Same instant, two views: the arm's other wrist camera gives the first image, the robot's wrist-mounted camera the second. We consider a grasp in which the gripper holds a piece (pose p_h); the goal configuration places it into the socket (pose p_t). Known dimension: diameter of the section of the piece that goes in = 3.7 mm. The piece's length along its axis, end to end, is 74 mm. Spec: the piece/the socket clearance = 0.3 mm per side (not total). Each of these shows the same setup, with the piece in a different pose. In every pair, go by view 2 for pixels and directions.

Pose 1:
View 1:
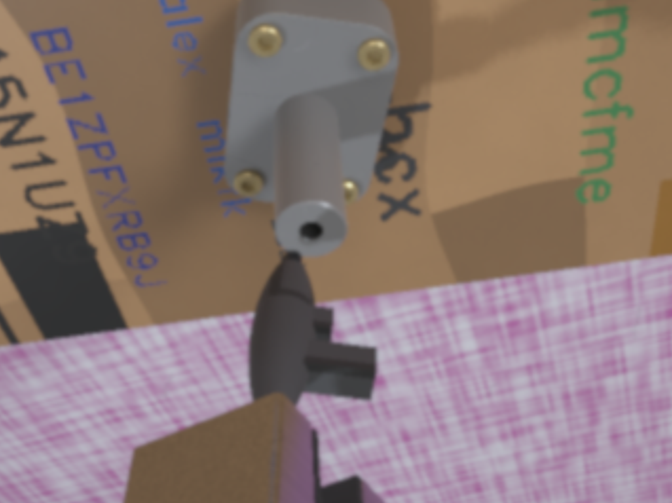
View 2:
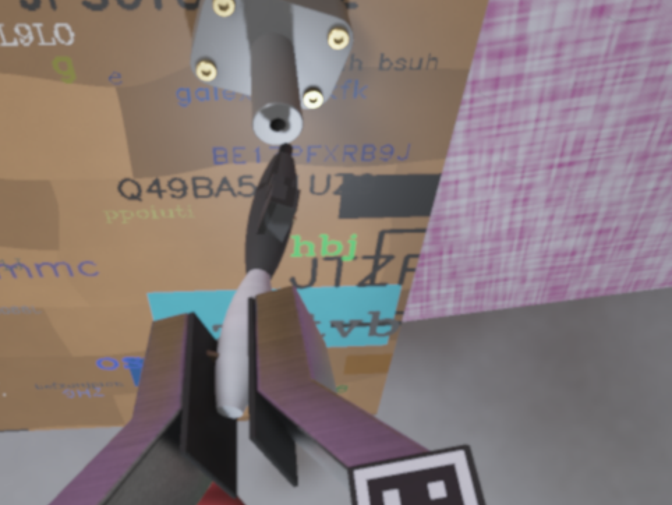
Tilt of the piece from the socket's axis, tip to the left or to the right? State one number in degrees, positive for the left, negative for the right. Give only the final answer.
-11.4
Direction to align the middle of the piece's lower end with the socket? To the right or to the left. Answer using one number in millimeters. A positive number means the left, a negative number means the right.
+1.7
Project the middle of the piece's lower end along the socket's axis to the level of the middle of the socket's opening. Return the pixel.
(285, 137)
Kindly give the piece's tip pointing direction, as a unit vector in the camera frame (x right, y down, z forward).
[0.13, -0.77, 0.62]

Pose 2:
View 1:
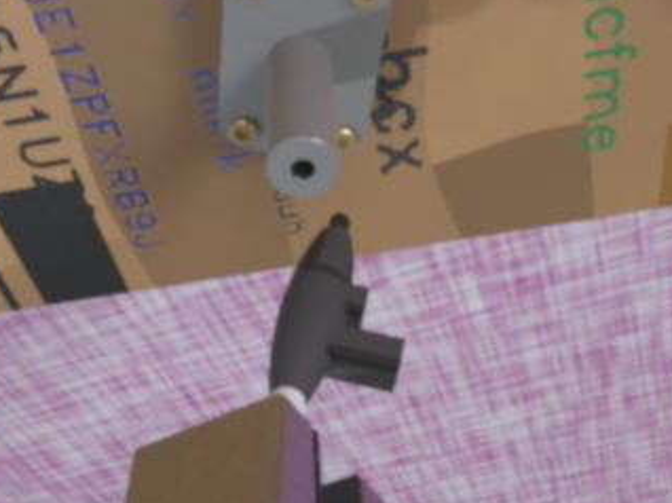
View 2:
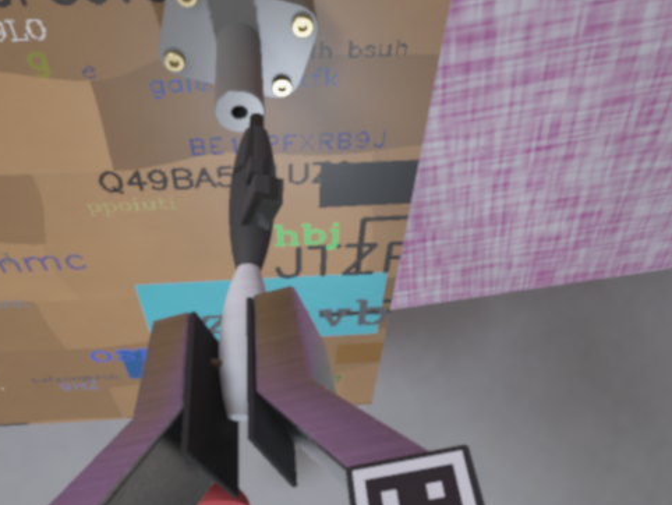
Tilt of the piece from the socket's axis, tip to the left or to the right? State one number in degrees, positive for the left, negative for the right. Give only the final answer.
-3.9
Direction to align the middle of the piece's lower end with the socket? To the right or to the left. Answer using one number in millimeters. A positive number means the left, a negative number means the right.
+4.5
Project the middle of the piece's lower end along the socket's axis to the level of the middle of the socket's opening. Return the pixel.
(256, 93)
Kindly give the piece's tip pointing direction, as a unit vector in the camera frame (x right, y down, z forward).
[0.01, -0.88, 0.48]
